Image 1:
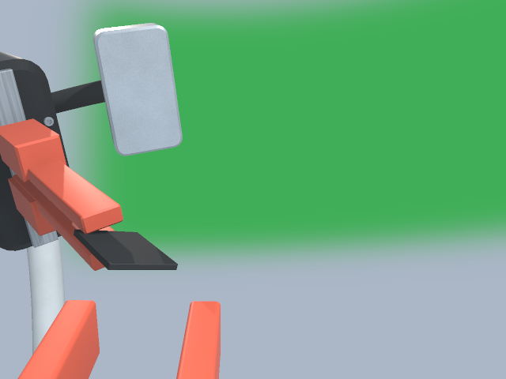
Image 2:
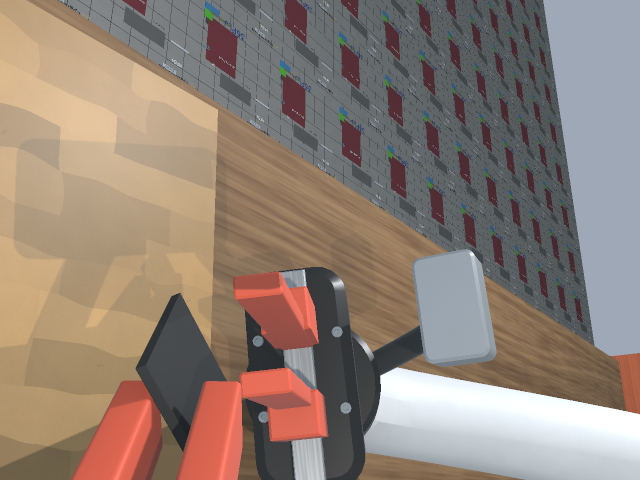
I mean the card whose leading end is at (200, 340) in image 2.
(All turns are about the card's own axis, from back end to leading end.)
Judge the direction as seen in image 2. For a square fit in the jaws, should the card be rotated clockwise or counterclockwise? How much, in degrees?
clockwise, 24 degrees
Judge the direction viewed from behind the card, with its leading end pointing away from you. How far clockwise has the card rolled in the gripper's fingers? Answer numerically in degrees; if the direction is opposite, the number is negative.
-24
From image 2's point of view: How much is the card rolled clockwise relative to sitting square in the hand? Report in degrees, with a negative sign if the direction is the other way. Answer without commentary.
-24
